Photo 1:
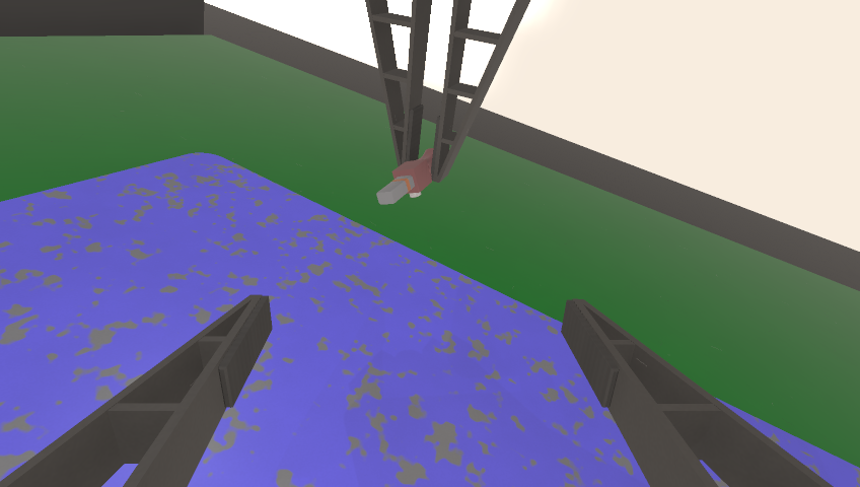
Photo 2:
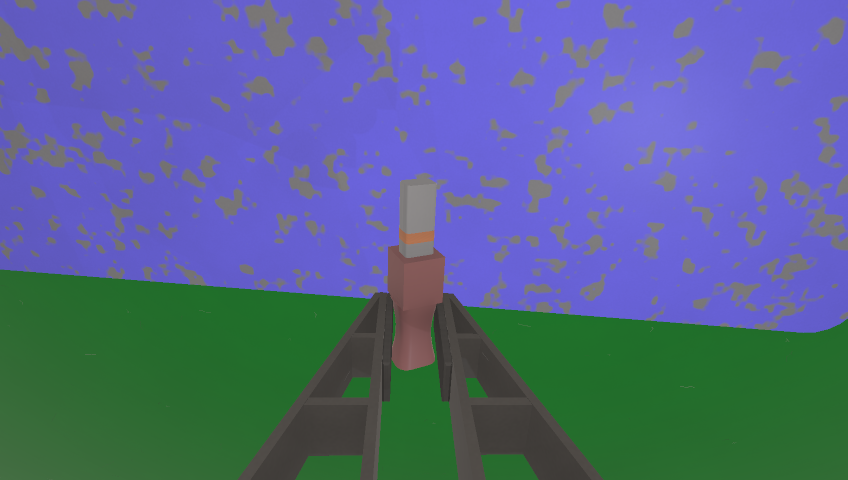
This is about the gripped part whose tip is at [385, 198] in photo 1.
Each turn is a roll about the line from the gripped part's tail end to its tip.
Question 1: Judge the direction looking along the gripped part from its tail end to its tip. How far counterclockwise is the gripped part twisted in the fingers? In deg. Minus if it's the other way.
-23
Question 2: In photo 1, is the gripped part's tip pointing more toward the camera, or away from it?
toward
